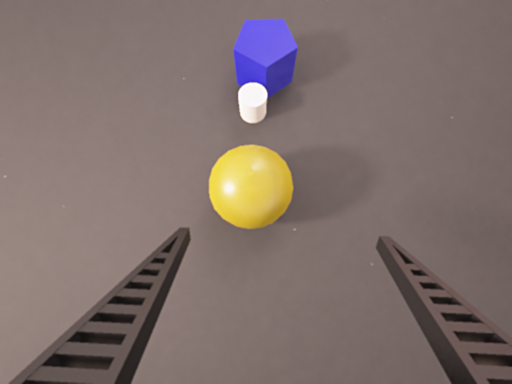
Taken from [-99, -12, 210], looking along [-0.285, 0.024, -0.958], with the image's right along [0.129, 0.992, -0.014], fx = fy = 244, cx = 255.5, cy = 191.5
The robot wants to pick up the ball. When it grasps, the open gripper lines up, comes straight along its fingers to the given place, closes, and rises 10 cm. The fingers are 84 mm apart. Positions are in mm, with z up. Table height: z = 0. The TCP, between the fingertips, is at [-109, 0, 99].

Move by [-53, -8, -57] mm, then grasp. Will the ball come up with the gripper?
Yes

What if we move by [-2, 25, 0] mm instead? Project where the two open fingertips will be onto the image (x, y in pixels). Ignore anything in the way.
[244, 221] and [431, 229]

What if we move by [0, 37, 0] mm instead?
[270, 223] and [458, 231]
